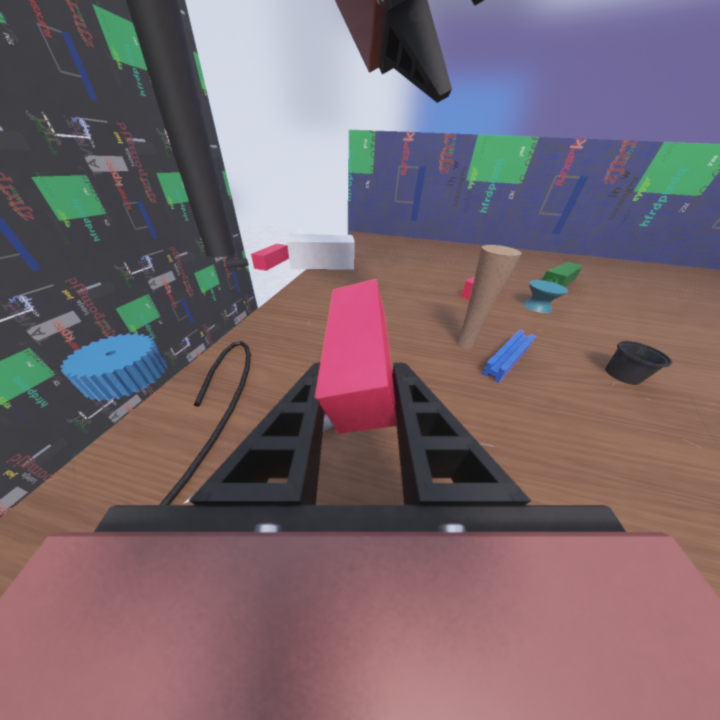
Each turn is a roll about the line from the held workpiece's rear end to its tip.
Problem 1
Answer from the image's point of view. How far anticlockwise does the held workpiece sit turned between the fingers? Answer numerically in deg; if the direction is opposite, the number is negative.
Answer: 15
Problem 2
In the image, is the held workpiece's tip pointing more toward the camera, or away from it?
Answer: Away
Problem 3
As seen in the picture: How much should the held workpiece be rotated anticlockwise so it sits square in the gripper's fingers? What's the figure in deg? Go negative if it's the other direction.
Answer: -15
